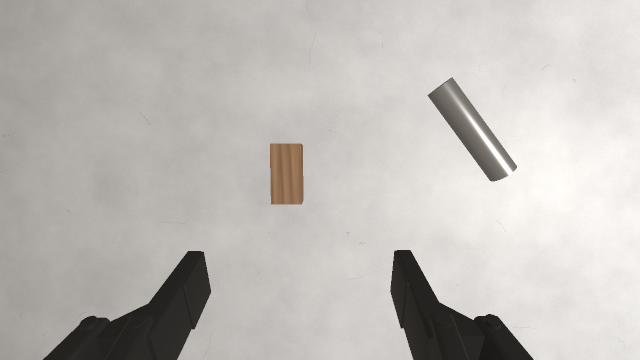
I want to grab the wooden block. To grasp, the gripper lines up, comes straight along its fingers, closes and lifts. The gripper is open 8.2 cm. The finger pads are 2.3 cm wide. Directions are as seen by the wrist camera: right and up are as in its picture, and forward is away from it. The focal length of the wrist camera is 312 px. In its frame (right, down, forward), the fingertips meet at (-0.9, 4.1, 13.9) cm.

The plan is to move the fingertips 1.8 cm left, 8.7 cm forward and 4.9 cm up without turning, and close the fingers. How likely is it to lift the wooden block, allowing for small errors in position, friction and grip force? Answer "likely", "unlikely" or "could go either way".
likely

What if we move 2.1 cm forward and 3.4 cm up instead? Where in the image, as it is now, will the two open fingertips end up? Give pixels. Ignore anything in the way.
(222, 194) and (382, 193)

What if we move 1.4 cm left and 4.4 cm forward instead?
(210, 250) and (350, 249)

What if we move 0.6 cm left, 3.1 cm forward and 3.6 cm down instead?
(217, 320) and (367, 320)

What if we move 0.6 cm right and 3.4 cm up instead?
(221, 194) and (405, 193)

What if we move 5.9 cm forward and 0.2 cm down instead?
(241, 247) and (370, 246)

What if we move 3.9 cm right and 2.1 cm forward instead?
(298, 260) and (459, 259)

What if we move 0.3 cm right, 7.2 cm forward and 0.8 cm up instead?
(250, 228) and (372, 227)
